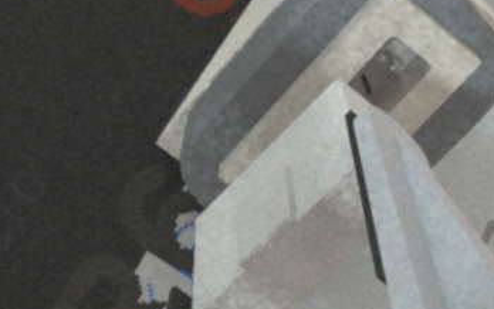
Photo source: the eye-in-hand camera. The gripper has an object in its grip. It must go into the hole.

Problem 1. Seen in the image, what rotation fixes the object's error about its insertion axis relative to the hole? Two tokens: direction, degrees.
anticlockwise 2
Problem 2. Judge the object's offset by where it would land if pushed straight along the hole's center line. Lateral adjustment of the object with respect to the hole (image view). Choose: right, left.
Right
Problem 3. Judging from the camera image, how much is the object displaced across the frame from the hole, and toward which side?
11 mm toward the left
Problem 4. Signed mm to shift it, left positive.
-11 mm
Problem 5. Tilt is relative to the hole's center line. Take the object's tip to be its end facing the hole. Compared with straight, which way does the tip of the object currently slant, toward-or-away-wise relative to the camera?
Toward the camera
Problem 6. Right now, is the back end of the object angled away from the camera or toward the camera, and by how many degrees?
Away from the camera, 4 degrees
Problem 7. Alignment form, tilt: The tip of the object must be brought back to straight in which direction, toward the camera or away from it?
The tip must be brought back 4° away from the camera.
